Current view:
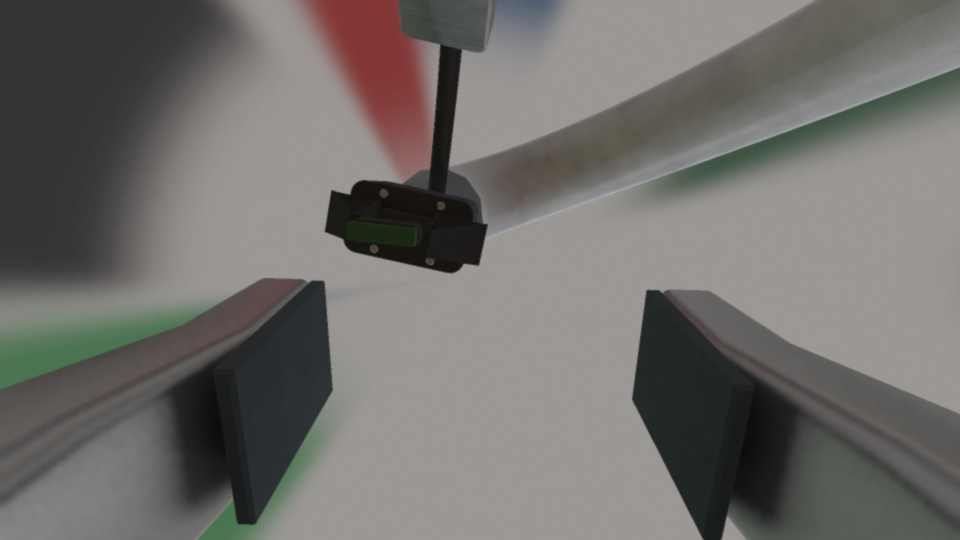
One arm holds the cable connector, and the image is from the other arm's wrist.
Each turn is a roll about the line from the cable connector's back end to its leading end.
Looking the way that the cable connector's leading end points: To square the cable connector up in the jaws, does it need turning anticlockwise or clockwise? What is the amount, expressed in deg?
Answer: anticlockwise, 6 degrees
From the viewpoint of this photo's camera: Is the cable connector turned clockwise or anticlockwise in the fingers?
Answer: anticlockwise
